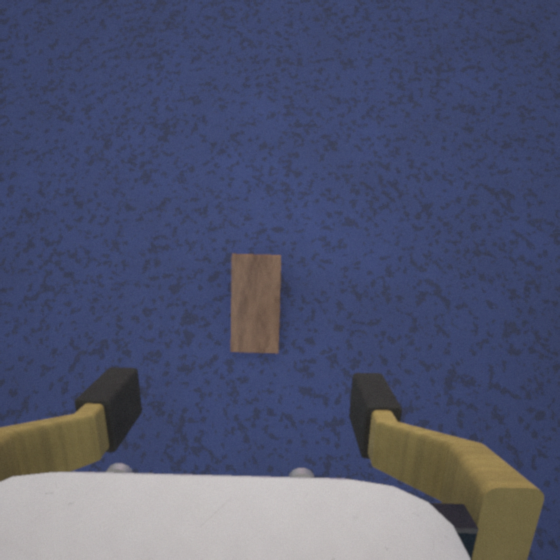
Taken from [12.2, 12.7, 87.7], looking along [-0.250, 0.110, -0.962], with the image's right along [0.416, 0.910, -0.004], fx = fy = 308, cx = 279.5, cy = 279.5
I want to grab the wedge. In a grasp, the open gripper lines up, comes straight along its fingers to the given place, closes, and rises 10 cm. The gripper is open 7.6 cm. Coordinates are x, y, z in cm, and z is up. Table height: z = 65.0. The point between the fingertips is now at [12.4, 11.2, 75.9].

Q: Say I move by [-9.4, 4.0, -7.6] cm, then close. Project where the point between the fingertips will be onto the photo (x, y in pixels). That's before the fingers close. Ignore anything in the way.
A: [257, 227]

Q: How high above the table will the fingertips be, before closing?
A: 3.2 cm

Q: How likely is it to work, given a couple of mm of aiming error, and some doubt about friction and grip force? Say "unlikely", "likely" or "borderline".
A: unlikely
